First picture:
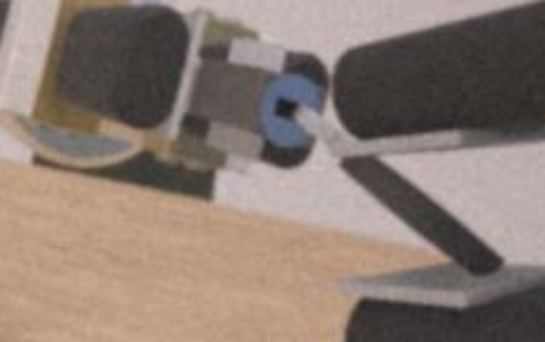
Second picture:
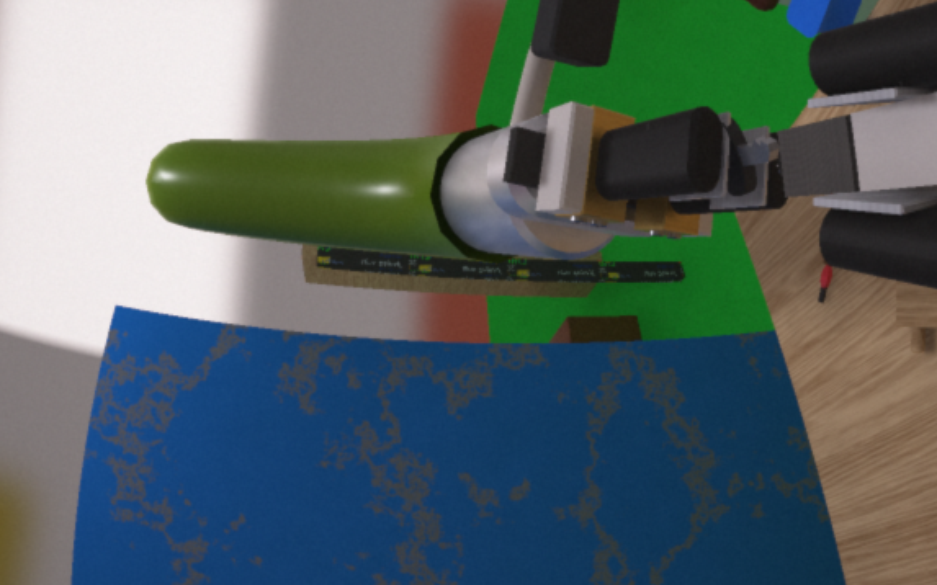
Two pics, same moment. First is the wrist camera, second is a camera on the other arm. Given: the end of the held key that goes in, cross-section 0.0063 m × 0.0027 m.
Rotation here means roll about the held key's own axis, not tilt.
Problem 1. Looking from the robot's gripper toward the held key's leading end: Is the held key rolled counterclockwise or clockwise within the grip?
clockwise
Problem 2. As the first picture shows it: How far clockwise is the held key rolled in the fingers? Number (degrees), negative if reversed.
29.9
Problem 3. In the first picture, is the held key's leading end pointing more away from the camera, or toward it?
away
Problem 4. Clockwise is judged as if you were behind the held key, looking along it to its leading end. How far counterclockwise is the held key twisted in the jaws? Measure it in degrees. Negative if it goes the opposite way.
-29.9
